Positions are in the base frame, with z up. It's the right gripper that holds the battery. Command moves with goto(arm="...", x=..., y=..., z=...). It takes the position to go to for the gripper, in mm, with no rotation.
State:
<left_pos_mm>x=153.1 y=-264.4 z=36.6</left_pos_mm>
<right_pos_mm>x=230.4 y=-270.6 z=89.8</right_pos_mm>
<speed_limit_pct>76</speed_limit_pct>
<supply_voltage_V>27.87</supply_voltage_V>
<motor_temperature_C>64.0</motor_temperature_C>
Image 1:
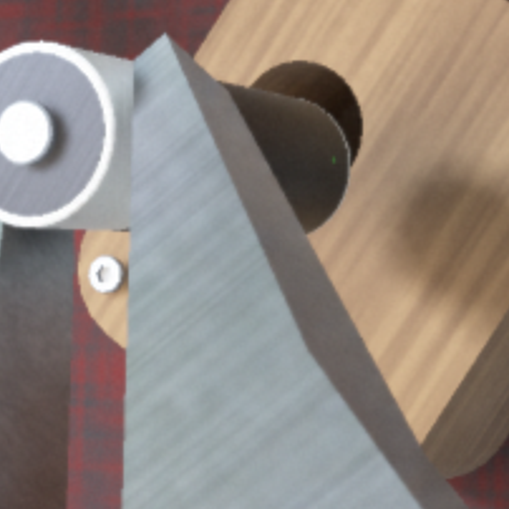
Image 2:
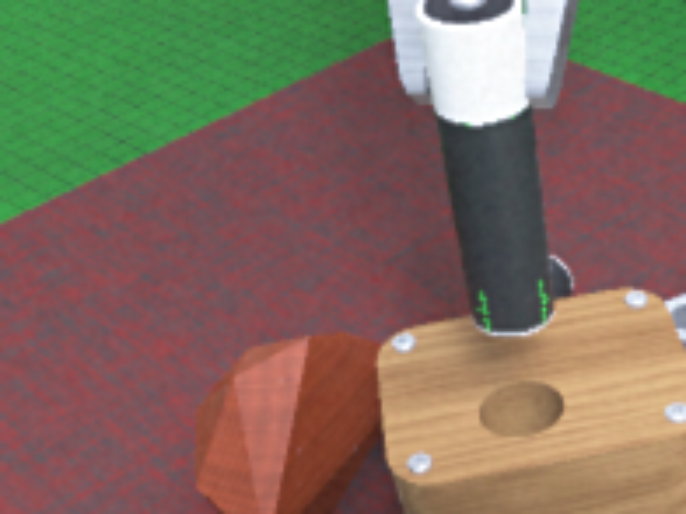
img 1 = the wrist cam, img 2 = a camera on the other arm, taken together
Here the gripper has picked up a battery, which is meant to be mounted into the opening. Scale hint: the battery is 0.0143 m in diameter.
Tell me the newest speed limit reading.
76%
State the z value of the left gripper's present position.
36.6
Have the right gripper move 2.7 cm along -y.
goto(arm="right", x=230.4, y=-297.6, z=89.8)
